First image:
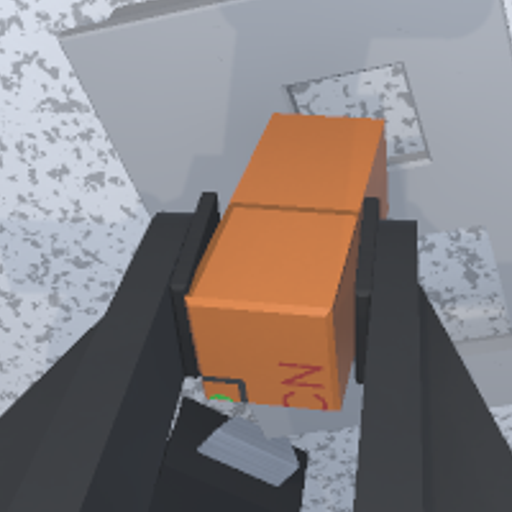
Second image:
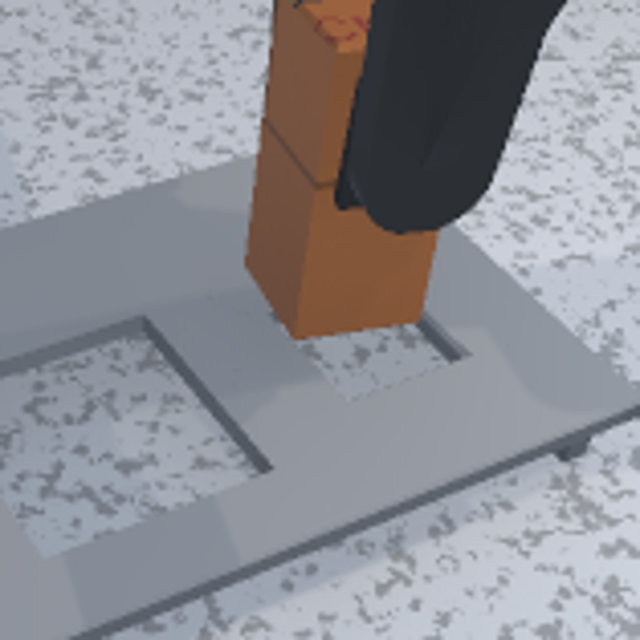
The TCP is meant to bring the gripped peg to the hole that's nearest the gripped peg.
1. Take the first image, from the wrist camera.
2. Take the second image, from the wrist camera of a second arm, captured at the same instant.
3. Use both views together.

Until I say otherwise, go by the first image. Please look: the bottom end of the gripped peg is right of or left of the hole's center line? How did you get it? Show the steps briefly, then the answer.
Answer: Tip at x=333, y=159, hole at x=358, y=126
Gap along the axis ≈ 2.8 mm
Pushed straight in, it lands at x=335, y=147
Its miss has a component of 19.7 px left
Scale that way ≈ 7.5 px/mm
Offset = 19.7 / 7.5 = 2.6 mm
So: Left
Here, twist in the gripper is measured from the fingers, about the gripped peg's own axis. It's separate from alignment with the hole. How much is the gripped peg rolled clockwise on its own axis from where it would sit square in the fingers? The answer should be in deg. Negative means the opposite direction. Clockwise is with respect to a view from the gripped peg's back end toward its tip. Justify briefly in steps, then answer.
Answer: Across its tip, its midline runs from x=283, y=156 to x=383, y=162
Square in the fingers, that would run from x=283, y=154 to x=383, y=164
So it's rolled about 3° counterclockwise
So: -3
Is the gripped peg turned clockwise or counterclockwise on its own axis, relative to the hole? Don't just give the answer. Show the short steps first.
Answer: Across its tip, its midline runs from x=283, y=156 to x=383, y=162
Matched to the hole, that would run from x=285, y=165 to x=381, y=153
So it's rolled about 13° clockwise
So: Clockwise
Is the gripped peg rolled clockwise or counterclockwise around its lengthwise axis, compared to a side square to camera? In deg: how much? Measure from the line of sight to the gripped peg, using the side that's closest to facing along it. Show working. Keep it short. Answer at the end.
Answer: Across its tip, its midline runs from x=283, y=156 to x=383, y=162
Square to the camera, that would run from x=284, y=143 to x=381, y=176
So it's rolled about 19° counterclockwise
So: Counterclockwise, 19 degrees
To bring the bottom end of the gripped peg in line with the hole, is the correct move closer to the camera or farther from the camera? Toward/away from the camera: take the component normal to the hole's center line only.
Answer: Closer
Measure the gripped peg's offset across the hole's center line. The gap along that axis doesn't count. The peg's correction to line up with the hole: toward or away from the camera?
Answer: Toward
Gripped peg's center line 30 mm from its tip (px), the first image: x=273, y=331
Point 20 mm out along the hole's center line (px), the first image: x=345, y=227
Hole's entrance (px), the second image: x=365, y=331
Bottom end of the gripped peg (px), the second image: x=329, y=297
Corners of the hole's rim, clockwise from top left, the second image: x=268, y=309, x=381, y=271, x=464, y=353, x=348, y=396
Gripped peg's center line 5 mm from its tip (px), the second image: x=335, y=259
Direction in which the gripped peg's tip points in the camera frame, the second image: [-0.04, 0.76, 0.65]
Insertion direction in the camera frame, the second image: [-0.05, 0.69, 0.72]
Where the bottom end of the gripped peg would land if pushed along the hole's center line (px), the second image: x=325, y=316
